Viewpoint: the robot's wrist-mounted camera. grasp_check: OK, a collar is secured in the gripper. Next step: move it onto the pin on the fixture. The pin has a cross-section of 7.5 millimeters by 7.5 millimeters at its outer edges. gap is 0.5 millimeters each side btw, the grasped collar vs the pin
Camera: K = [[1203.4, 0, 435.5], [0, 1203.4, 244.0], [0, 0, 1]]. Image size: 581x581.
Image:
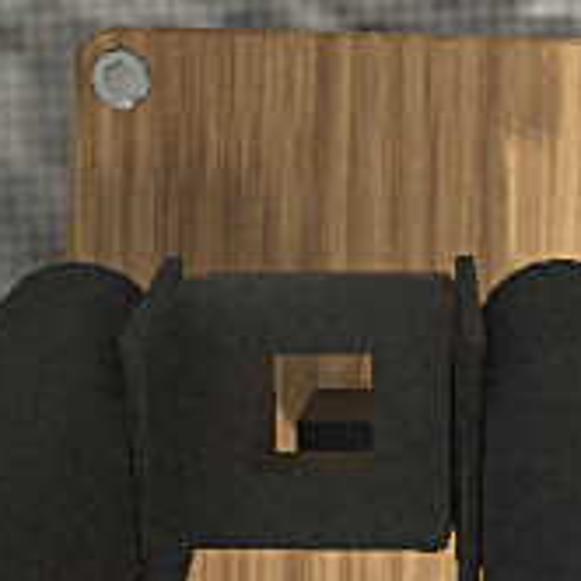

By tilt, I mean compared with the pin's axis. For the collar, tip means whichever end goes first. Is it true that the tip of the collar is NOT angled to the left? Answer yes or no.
yes
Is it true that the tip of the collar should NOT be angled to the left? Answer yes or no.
no
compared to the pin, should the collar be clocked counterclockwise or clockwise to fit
clockwise
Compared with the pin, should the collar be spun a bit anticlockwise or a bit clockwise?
clockwise
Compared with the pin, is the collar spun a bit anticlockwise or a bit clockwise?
anticlockwise
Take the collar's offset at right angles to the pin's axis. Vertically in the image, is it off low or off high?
High
